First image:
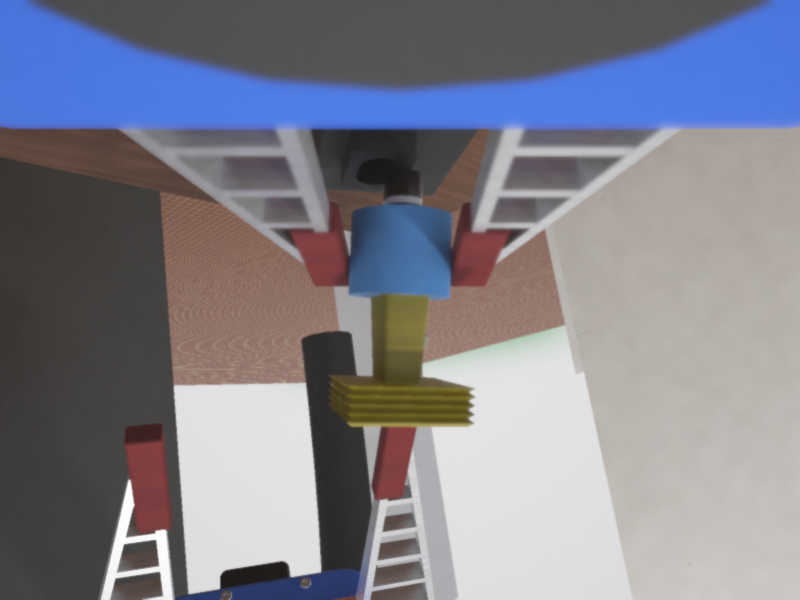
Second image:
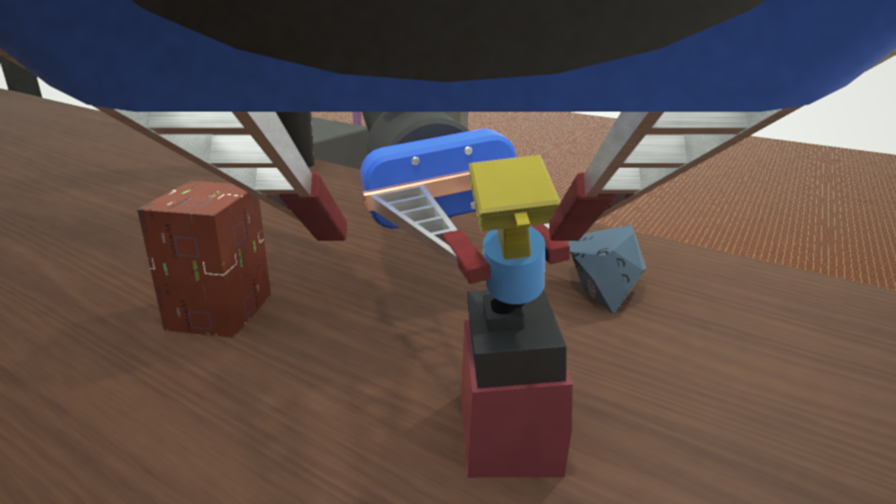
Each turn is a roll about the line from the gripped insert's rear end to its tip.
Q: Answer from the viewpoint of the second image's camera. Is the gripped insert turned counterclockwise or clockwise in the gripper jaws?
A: Clockwise

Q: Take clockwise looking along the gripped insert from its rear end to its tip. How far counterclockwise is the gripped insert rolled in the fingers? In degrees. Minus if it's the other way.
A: -13

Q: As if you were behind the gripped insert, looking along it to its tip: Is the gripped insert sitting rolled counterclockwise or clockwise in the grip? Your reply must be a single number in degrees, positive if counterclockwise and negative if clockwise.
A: -13
